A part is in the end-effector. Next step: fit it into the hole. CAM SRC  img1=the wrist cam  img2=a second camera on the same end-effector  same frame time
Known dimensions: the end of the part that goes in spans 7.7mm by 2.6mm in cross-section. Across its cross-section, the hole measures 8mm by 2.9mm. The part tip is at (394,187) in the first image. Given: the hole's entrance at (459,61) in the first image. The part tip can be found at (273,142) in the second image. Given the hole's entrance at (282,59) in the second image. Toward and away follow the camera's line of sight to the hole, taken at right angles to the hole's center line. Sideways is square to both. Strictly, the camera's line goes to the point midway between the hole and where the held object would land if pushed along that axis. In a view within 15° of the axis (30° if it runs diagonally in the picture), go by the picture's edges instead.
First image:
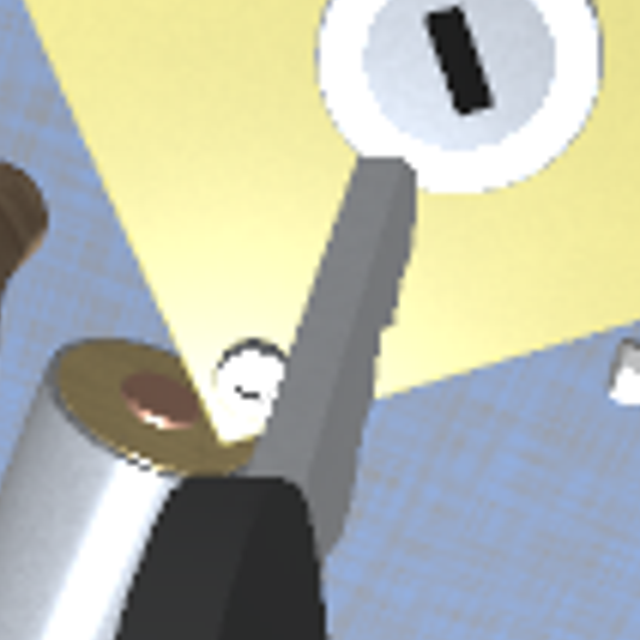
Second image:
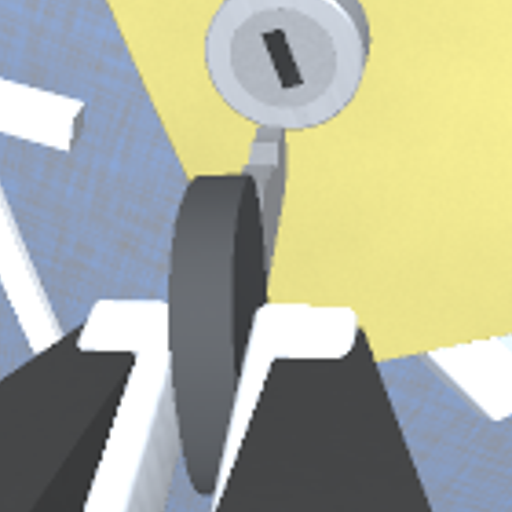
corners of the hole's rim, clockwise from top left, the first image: (421,15), (460,3), (496,105), (457,117)
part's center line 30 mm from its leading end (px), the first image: (285,546)
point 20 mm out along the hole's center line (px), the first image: (454,153)
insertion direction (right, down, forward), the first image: [-0.04, -0.50, 0.86]
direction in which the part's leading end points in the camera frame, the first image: [0.08, -0.65, 0.75]
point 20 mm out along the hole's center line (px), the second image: (249,133)
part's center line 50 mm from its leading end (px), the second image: (210,404)
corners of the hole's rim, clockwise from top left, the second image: (261,33), (282,27), (304,83), (283,89)
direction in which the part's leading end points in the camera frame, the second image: [-0.08, -0.30, 0.95]
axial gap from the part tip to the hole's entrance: 23 mm
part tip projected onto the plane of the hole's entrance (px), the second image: (309,53)
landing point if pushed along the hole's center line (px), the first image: (411,73)
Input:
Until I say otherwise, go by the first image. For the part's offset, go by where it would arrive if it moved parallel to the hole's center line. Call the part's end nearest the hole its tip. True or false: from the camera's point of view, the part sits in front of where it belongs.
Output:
False
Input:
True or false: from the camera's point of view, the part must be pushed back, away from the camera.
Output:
False
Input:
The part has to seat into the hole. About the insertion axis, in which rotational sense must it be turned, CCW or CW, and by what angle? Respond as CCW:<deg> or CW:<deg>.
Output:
CCW:17
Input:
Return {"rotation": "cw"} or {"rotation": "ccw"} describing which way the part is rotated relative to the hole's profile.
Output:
{"rotation": "cw"}
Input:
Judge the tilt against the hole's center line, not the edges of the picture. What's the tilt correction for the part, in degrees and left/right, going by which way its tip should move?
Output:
5° left
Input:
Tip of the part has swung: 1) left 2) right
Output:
2
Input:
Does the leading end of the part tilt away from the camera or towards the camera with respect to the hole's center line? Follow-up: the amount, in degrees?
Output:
towards, 12°
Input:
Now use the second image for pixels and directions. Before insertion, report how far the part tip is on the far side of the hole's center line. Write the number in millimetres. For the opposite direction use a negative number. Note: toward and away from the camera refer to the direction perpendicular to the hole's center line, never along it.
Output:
-2
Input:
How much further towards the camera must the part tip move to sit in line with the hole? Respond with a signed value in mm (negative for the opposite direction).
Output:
-2
